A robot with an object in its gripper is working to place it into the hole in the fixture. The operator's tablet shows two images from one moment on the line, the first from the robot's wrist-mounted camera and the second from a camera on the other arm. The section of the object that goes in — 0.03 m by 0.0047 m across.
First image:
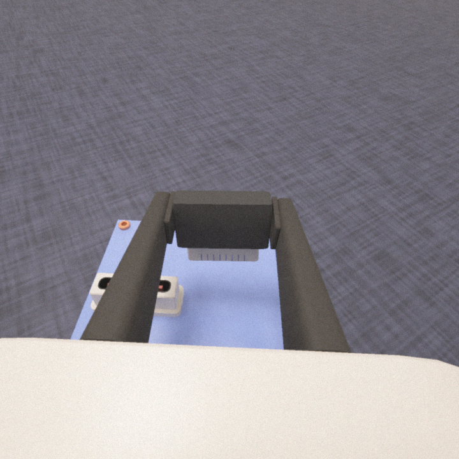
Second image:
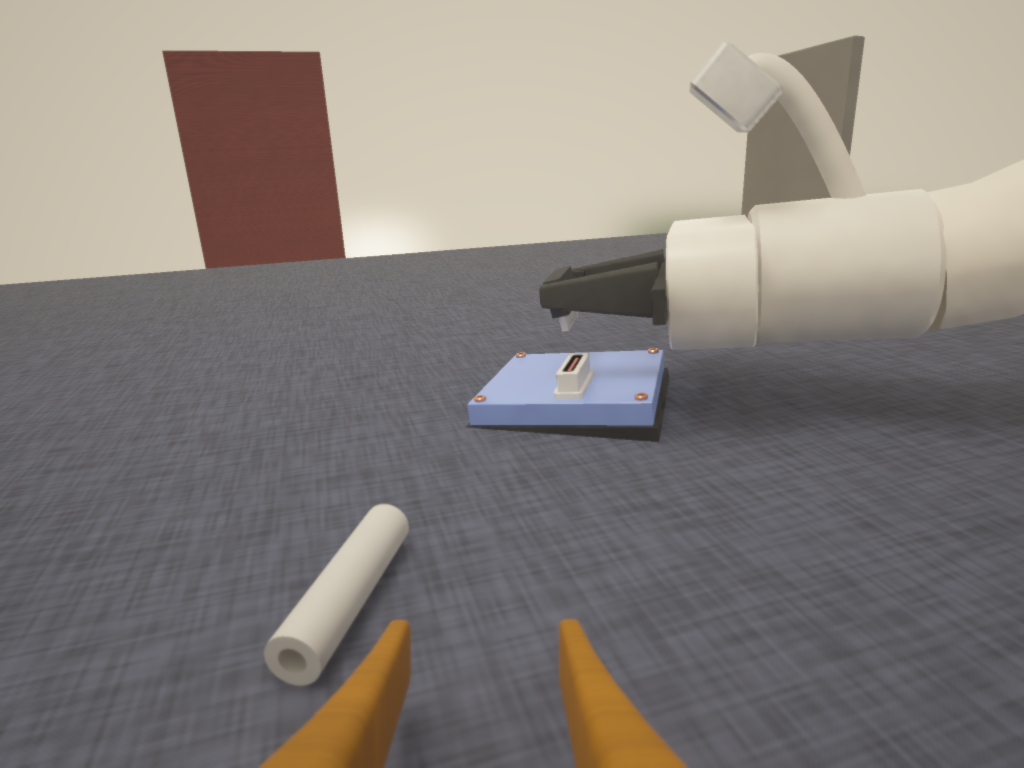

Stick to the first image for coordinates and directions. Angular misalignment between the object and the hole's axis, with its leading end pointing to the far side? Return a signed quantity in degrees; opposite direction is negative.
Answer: -10
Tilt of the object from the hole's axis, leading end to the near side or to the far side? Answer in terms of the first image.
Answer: near side
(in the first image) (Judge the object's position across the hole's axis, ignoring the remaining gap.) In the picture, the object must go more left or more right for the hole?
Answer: More left
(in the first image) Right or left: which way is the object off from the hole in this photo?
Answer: It's off to the right.
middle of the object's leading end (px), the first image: (223, 257)
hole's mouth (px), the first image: (134, 284)
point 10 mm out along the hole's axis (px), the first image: (130, 271)
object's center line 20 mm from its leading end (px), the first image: (222, 219)
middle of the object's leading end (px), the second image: (570, 323)
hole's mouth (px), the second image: (573, 362)
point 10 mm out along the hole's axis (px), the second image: (571, 344)
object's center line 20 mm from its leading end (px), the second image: (561, 290)
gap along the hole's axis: 12 mm
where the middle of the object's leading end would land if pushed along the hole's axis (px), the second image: (572, 344)
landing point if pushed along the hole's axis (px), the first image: (222, 274)
